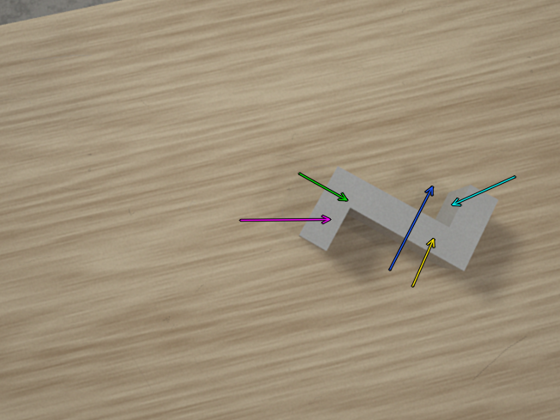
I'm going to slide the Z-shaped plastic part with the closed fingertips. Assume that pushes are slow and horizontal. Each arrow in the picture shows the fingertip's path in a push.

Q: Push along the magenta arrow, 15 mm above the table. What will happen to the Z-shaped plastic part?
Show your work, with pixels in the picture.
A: The push goes from [240, 220] to [329, 219].
In the picture, it goes mostly right.
The center of mass is at [392, 219].
The push's line passes through the center of mass.
Pushing right, through the center of mass, slides it with almost no turn.
Answer: It slides along with almost no turn.
